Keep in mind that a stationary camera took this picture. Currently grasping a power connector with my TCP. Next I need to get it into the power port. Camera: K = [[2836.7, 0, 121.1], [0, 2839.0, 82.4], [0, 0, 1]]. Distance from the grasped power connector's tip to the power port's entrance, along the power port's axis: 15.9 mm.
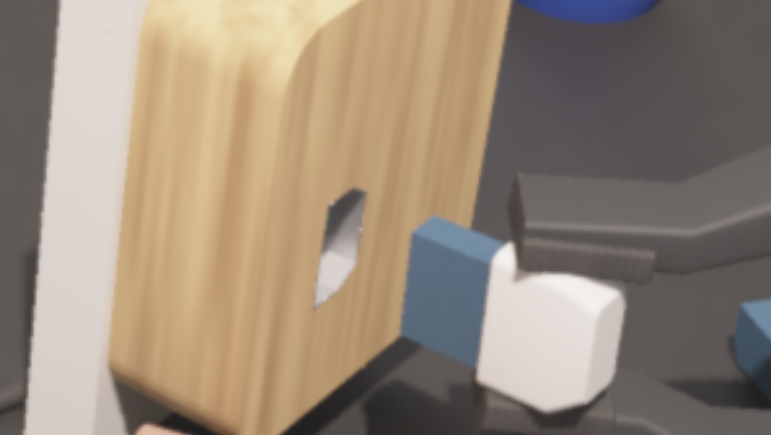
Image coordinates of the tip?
(423, 269)
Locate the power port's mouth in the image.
(340, 243)
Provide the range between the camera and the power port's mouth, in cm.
53.1 cm
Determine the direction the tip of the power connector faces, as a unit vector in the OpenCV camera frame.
[-0.80, -0.33, 0.51]
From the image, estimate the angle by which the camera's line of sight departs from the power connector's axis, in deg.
66
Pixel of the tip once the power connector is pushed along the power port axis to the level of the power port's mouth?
(351, 234)
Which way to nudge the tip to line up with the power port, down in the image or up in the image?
down
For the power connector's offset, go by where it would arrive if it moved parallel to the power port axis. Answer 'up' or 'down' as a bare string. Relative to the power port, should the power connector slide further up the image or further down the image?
down
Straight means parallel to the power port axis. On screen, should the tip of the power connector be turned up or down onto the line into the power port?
up
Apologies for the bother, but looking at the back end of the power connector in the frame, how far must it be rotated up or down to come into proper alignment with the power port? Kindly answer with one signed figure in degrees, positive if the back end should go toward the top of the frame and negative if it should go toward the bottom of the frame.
-2°
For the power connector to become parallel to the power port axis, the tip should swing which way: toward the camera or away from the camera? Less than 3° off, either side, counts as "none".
none
